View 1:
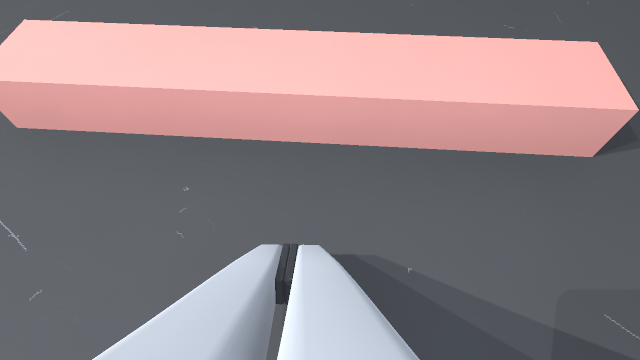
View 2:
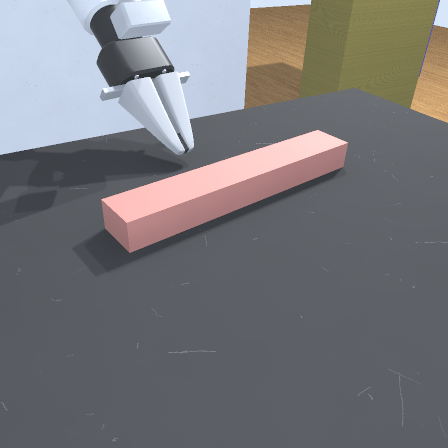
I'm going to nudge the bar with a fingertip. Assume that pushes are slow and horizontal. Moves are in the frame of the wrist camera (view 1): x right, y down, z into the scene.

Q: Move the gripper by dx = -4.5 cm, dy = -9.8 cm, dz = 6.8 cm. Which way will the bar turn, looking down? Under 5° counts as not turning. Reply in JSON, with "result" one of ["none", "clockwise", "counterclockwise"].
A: {"result": "clockwise"}
